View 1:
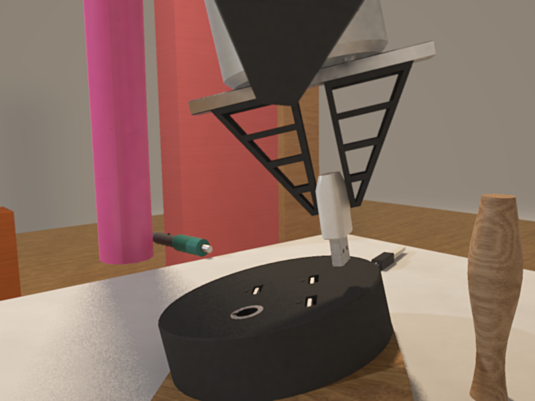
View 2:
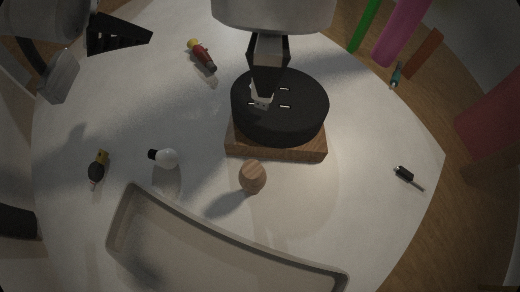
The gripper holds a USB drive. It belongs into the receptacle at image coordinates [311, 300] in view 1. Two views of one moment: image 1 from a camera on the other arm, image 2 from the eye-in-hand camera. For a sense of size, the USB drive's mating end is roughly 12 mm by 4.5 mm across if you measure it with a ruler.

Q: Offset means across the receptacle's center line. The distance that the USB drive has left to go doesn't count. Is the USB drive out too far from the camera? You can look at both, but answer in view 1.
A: Yes

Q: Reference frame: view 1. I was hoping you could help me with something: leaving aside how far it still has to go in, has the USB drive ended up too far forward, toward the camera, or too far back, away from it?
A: back

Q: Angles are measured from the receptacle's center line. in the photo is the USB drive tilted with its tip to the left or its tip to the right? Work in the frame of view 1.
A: left

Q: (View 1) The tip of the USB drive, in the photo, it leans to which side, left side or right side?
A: left

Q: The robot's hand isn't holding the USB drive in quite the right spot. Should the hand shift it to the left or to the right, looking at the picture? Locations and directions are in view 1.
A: It should shift it to the left.

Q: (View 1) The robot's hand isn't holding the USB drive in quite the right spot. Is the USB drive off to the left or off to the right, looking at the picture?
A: It's off to the right.
